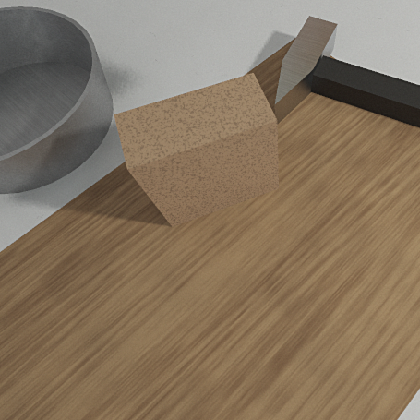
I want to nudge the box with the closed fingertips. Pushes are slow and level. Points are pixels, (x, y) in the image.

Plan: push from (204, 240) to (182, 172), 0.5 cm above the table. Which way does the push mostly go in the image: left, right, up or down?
up

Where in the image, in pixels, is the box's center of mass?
(209, 157)

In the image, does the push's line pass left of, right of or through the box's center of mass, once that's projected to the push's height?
Left of it

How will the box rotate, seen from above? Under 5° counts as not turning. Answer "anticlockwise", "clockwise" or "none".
clockwise
